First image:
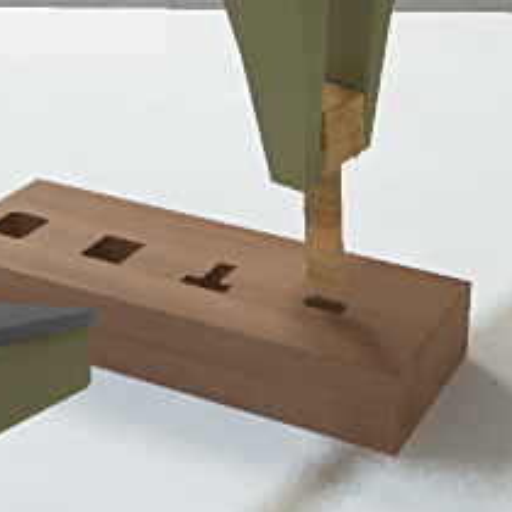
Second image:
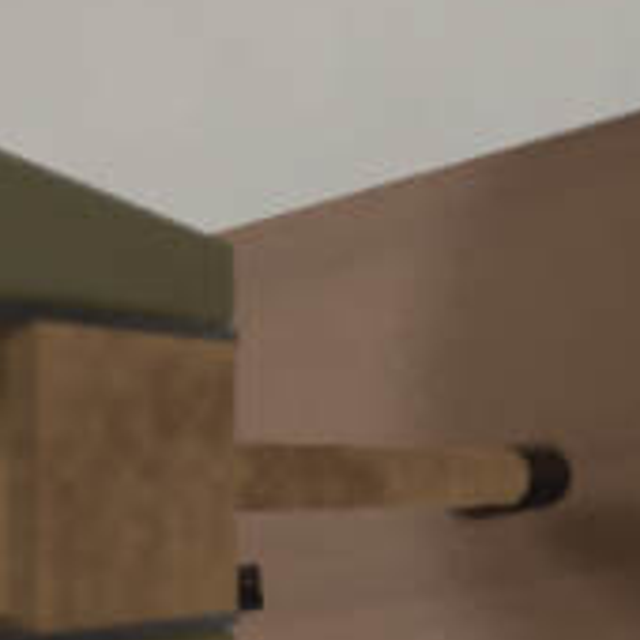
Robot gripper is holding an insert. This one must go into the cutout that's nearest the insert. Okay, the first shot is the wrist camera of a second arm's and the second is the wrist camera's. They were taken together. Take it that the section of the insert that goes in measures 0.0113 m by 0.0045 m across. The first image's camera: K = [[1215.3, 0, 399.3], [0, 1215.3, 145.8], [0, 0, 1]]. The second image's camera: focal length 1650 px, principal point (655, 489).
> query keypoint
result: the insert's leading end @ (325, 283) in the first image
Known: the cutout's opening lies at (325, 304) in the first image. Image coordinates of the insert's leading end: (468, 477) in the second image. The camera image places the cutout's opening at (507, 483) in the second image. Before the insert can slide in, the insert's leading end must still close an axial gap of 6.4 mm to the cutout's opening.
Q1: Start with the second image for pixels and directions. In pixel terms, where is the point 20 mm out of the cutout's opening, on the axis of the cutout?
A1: (373, 463)
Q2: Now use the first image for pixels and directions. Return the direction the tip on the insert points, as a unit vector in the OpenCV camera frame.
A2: [0.00, 0.89, 0.46]
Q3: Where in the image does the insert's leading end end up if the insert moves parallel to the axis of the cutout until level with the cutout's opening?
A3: (325, 304)
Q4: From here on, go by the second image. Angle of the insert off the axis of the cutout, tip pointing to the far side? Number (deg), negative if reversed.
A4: 1
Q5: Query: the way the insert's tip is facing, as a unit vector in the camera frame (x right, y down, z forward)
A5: [0.42, -0.01, 0.91]
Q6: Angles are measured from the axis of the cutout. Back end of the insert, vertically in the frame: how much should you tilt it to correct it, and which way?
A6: 4°, up
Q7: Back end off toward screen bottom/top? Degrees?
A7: Toward screen bottom, 4°
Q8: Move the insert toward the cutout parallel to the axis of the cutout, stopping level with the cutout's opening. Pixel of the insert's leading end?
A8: (507, 483)
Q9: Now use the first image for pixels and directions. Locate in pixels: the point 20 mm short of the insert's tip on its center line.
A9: (323, 219)
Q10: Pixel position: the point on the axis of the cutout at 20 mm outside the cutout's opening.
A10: (326, 238)
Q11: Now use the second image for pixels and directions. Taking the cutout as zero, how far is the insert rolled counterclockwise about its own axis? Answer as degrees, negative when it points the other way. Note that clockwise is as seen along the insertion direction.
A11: -10
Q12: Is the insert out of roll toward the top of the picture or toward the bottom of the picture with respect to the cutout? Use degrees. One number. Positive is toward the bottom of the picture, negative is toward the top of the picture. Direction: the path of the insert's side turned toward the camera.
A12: 10
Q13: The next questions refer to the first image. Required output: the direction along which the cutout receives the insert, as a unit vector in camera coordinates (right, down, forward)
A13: [-0.03, 0.92, 0.40]
